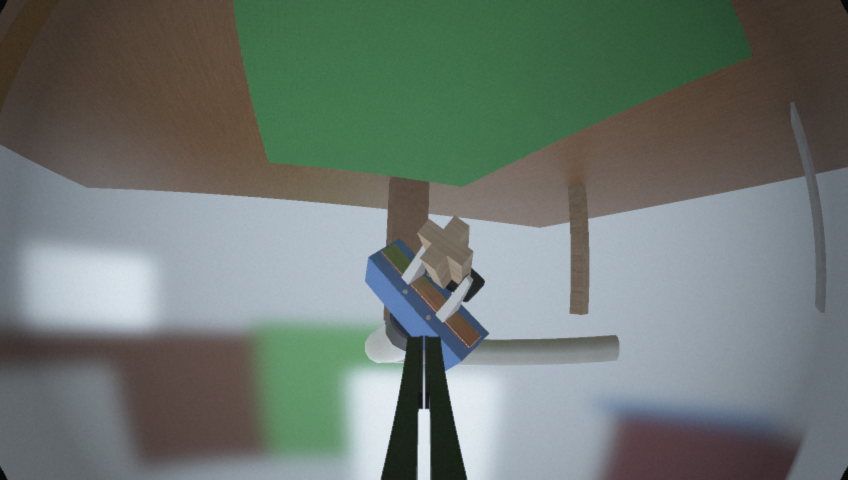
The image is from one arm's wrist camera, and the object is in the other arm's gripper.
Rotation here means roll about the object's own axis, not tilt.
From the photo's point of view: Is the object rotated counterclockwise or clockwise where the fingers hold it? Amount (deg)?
9° counterclockwise
